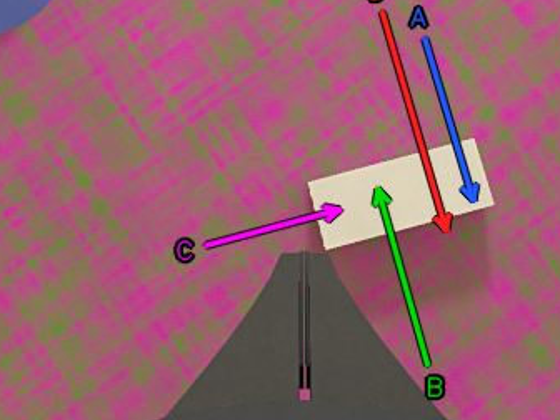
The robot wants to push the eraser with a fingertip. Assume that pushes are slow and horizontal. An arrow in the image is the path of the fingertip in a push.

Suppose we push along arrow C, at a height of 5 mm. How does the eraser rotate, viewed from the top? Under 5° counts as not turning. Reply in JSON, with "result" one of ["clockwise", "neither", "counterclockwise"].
{"result": "neither"}
